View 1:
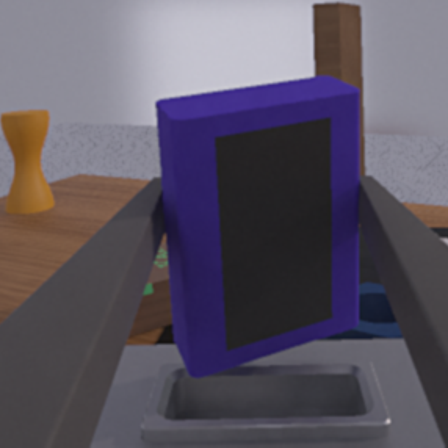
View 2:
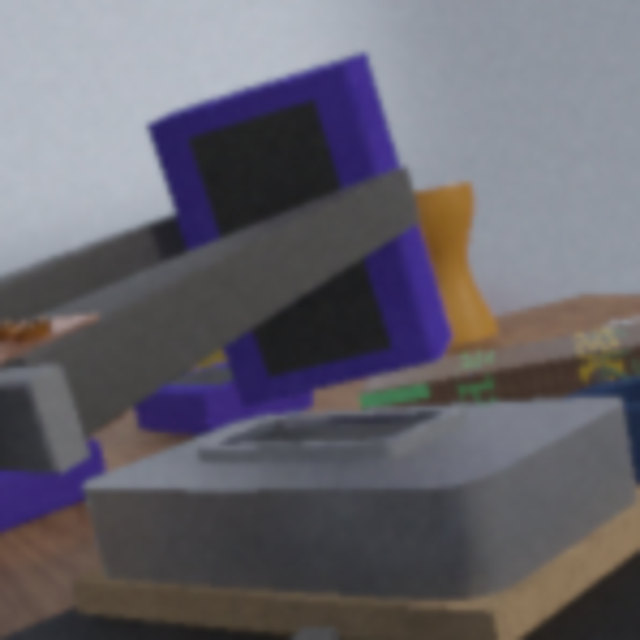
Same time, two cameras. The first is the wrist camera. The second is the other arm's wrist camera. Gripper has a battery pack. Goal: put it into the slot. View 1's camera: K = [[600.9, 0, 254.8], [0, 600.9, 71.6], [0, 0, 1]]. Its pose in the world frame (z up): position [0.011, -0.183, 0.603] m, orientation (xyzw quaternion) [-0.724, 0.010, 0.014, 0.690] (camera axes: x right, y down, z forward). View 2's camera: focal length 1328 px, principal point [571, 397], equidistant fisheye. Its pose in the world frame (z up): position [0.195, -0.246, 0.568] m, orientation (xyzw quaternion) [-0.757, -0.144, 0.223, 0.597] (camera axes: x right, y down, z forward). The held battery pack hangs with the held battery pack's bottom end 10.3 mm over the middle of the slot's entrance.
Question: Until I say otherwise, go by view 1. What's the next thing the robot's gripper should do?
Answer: Tilt the battery pack's top 11° further from the camera, pivoting on its bottom. Roll it 23° clockwise, as seen from its top. Move the battery pack 1.1 mm to the left and 9.0 mm nearer to the camera. Then push it straight in.
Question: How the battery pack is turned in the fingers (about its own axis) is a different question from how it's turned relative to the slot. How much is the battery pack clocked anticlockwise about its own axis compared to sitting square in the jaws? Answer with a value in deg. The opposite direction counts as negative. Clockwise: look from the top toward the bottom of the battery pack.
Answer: 23
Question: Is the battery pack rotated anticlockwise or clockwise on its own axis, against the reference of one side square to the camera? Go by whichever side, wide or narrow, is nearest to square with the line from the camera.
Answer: anticlockwise
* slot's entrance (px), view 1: [265, 389]
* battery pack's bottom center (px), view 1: [267, 330]
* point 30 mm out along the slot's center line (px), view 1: [260, 268]
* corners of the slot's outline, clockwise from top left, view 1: [174, 371], [356, 366], [369, 411], [161, 416]
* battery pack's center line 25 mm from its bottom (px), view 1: [264, 242]
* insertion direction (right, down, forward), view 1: [0.03, 1.00, 0.05]
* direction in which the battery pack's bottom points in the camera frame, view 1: [0.04, 0.97, 0.24]
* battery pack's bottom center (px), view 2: [347, 370]
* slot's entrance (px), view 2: [326, 428]
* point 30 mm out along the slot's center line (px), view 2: [298, 287]
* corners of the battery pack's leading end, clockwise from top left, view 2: [263, 378], [454, 332], [440, 361], [239, 408]
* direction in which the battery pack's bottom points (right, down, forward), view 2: [0.26, 0.90, 0.35]
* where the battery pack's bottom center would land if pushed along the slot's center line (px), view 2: [356, 416]
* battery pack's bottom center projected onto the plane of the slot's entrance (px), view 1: [268, 369]
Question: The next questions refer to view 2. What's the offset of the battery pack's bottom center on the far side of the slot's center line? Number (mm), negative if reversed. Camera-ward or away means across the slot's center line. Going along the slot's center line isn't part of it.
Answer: 6.1
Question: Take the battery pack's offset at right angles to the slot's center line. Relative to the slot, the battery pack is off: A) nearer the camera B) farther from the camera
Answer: B
